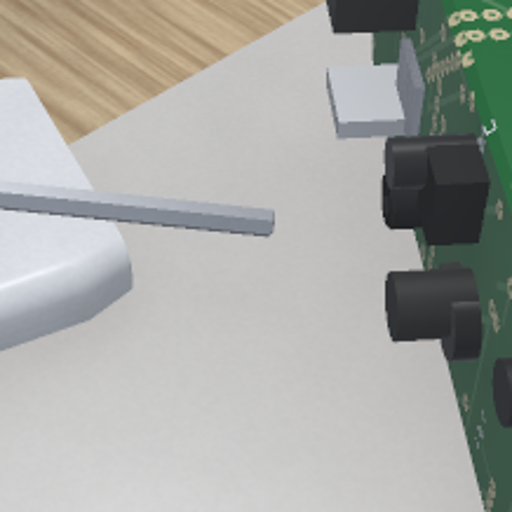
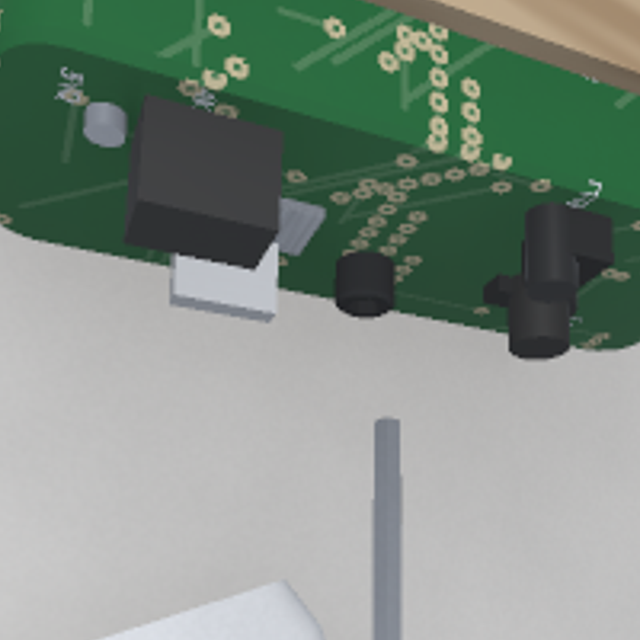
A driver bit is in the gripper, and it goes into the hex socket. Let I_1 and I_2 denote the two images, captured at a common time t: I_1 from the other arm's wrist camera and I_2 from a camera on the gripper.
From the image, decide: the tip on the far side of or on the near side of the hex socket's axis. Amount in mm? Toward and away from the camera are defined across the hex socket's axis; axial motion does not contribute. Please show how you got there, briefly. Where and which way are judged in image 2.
Image 2: tip at [387, 423], hex socket at [364, 306]
Image 1: tip at [272, 223], hex socket at [385, 200]
Let g be the gap along the axis, d the offset away from image 2's camera, and s the offset to the right in image 2
s ≈ 2.5 mm
In image 2 it looks 11.6 mm out along the axis: 0.91 g + 0.42 d - 0.01 s = 11.6
In image 1 it looks 1.8 mm across the axis (down is positive): 0.93 d + 0.38 s = 1.8
Solving: g = 12.4 mm, d = 0.9 mm
=> 0.9 mm to the far side
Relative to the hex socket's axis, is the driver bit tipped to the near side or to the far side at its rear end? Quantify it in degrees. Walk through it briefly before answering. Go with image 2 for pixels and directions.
If it were straight, the driver bit would be seen about 72° from end-on
It's seen about 62° from end-on
Its rear end leans 72 - 62 = 10° to the near side, so its tip points to the far side
=> 10° to the near side
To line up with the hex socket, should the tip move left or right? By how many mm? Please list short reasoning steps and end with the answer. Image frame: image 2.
Tip at [387, 423], hex socket at [364, 306]
Gap along the axis ≈ 12.4 mm
Pushed straight in, it lands at [388, 311]
Its miss has a component of 23.6 px right
Scale that way ≈ 9.51 px/mm
Offset = 23.6 / 9.51 = 2.5 mm
=> 2.5 mm left
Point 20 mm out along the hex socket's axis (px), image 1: [198, 210]
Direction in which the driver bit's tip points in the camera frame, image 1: [0.98, 0.10, 0.15]
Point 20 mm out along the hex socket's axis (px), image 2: [362, 492]
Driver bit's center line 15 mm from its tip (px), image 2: [387, 560]
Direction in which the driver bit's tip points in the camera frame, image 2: [-0.01, -0.92, 0.38]
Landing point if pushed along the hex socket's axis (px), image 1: [390, 217]
